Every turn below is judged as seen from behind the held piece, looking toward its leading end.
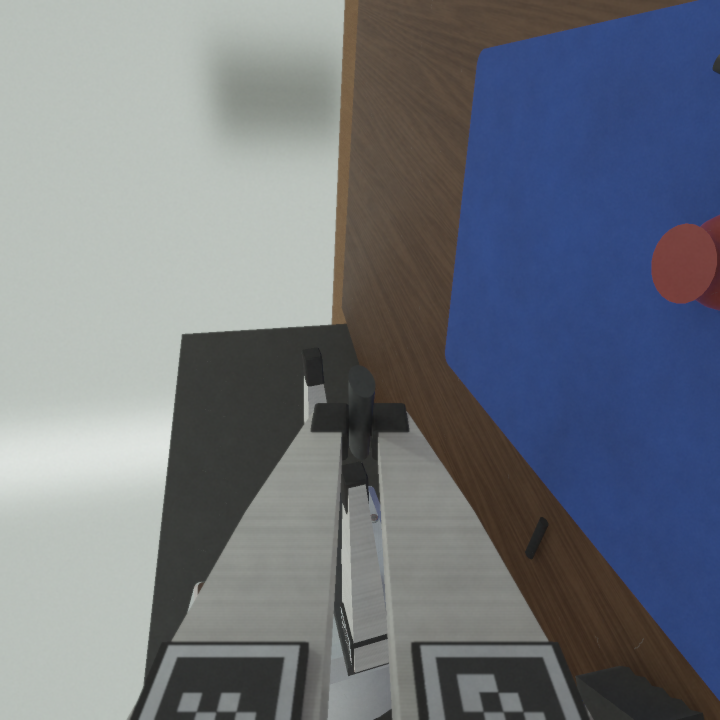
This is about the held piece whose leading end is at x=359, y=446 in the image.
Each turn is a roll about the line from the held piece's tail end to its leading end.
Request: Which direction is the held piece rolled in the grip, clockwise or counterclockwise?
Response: counterclockwise
